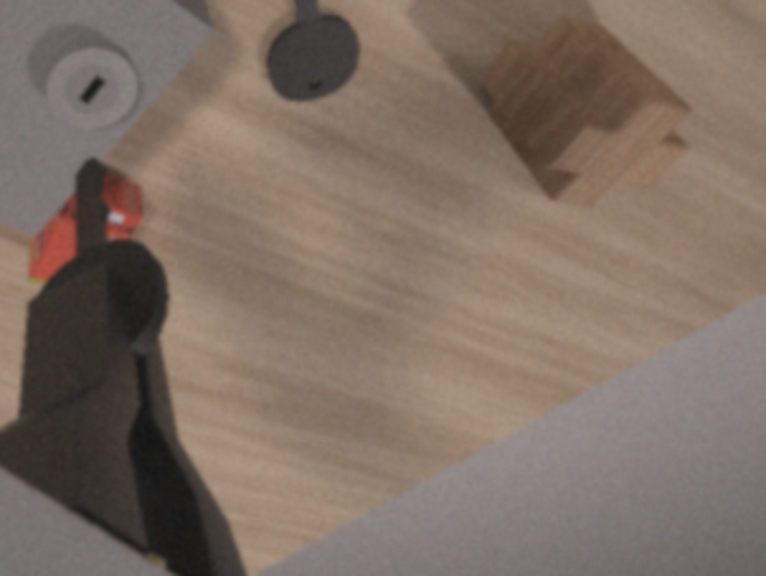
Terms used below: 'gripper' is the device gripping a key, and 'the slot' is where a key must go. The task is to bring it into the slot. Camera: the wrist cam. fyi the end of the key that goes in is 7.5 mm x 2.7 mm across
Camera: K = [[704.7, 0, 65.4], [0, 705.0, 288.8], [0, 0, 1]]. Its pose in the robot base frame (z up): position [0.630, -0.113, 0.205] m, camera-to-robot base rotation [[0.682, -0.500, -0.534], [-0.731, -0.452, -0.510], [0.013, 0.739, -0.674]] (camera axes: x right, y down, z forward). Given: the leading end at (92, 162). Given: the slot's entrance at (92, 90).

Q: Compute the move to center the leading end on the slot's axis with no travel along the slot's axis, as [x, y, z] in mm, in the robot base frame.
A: [1.2, -0.2, 0.0]
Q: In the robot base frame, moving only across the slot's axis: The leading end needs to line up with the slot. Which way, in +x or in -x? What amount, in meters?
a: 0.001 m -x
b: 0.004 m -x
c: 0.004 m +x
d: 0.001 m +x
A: d
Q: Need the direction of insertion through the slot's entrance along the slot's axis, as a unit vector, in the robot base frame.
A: [0.00, 0.00, -1.00]
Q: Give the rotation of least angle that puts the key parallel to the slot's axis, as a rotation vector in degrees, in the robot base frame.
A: [0, 2, 0]
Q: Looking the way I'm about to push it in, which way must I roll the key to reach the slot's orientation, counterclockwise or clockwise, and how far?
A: Counterclockwise, 21°.
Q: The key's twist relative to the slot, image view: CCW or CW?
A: CW
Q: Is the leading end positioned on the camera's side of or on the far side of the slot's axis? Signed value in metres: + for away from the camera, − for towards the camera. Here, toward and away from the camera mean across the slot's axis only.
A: 0.001
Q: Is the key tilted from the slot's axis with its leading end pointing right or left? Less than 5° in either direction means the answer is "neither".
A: neither
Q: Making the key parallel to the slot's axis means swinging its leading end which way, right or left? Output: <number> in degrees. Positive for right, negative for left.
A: -2
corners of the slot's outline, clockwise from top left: (96, 74), (107, 81), (87, 105), (77, 99)
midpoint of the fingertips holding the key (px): (92, 307)
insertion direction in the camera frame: [-0.01, -0.74, 0.67]
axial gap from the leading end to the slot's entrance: 0.027 m
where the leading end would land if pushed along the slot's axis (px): (88, 93)
